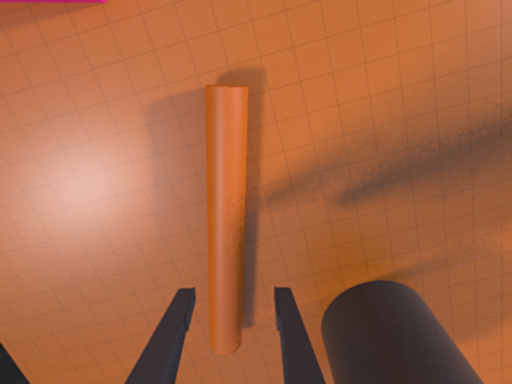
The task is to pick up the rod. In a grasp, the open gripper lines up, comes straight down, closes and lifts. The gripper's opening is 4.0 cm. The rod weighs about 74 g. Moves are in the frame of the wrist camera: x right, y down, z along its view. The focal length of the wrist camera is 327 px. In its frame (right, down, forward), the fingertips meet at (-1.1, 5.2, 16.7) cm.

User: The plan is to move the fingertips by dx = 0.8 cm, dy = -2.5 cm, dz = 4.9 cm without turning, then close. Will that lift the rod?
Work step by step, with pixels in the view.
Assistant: Open fingertips: (222, 231) and (282, 231)
Their height above the table: 0.9 cm
Way in: a finger hits the rod at (219, 247).
Answer: No.

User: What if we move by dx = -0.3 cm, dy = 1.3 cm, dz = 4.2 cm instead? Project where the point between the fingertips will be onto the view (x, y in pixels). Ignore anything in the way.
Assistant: (234, 293)

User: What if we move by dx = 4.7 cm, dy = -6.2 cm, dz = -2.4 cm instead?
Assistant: (337, 167)

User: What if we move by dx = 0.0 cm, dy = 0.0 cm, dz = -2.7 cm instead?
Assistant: (230, 312)

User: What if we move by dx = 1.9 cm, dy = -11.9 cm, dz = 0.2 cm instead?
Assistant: (271, 62)

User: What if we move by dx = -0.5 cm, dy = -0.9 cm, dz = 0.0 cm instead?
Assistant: (224, 275)

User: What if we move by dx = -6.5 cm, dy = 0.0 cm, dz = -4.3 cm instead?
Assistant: (54, 328)

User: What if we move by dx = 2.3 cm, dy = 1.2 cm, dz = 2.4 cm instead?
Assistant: (277, 301)

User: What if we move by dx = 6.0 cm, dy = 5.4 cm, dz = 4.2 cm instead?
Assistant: (332, 357)
